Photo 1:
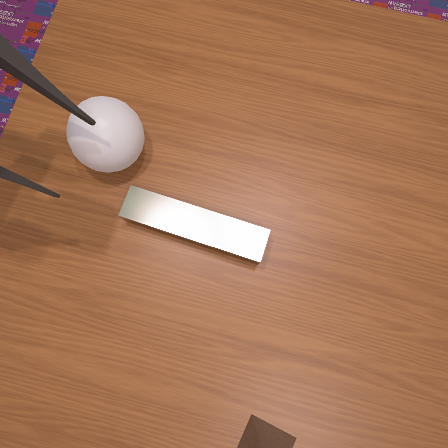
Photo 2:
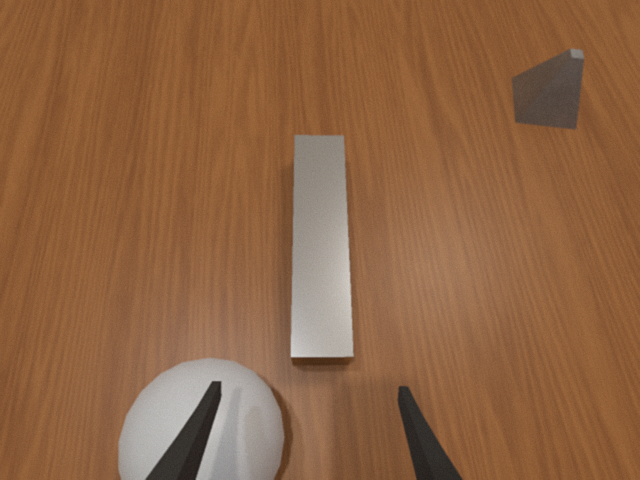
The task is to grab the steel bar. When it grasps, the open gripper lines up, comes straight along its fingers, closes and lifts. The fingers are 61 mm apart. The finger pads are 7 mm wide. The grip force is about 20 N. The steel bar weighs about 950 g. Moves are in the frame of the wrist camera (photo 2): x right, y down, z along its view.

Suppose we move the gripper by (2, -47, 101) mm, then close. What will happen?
It's held firmly, and lifts cleanly.
